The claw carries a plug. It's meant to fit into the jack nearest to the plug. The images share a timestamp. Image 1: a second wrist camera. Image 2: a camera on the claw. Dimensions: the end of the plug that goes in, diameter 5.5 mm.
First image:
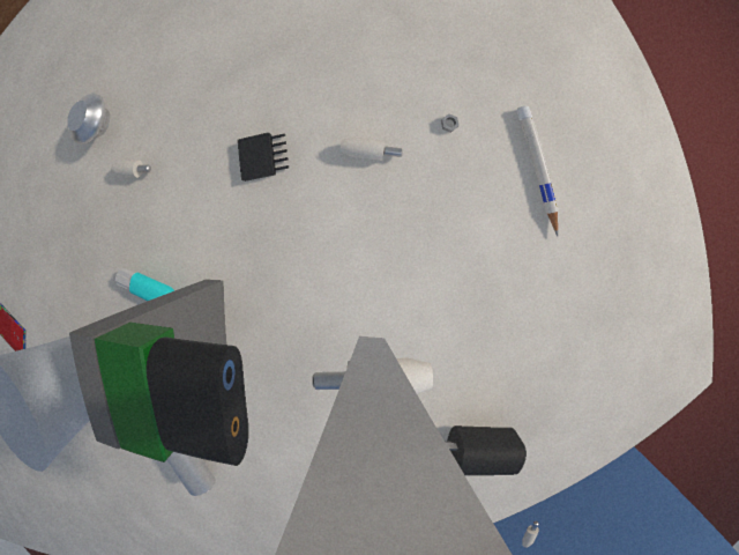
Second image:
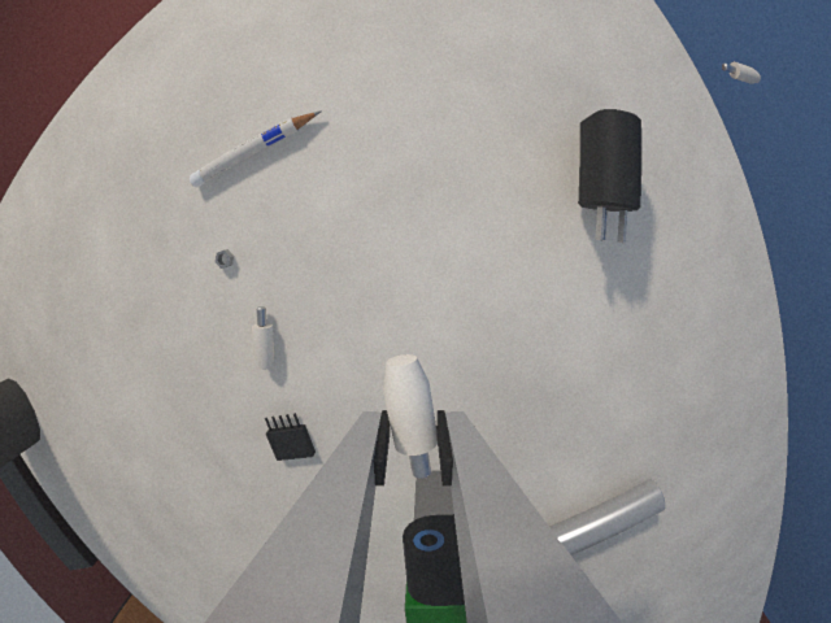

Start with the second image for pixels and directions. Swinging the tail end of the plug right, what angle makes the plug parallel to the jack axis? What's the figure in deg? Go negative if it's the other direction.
6
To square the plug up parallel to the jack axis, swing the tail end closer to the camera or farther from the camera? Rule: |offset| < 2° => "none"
none
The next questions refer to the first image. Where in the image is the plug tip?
x=313, y=381
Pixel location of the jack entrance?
x=228, y=375
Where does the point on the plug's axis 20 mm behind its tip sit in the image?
x=379, y=379
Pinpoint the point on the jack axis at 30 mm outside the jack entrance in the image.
x=320, y=384
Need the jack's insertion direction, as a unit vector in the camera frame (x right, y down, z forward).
[-1.00, -0.05, 0.01]
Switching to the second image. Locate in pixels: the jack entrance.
x=428, y=540
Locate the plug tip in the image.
x=422, y=474
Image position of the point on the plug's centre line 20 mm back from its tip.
x=411, y=414
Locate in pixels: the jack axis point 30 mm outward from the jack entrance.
x=425, y=468
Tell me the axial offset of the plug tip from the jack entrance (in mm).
27.9
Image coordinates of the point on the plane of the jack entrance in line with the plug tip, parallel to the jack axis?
x=425, y=540
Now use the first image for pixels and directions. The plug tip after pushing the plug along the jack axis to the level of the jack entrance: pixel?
x=228, y=372
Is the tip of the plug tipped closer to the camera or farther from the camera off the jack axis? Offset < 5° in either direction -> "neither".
neither
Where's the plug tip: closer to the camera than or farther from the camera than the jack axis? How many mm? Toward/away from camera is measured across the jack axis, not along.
0.5 mm closer
